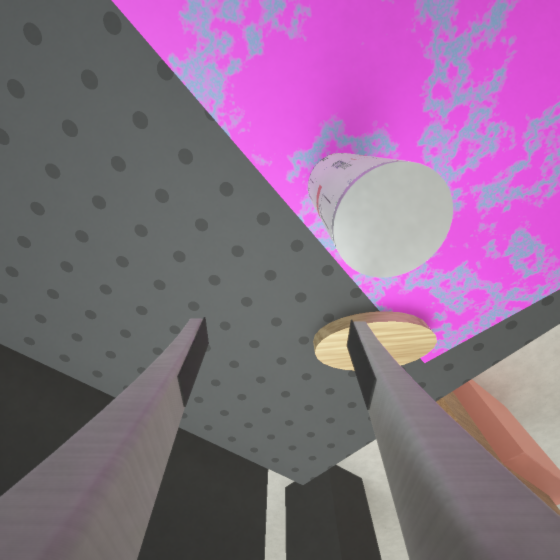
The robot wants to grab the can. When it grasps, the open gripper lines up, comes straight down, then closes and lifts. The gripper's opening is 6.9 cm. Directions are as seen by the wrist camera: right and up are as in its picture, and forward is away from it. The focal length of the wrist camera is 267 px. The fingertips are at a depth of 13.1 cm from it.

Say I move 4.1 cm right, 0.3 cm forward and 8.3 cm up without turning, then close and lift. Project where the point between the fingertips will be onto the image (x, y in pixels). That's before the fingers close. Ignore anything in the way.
[359, 164]

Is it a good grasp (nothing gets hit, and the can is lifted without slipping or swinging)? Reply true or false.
false
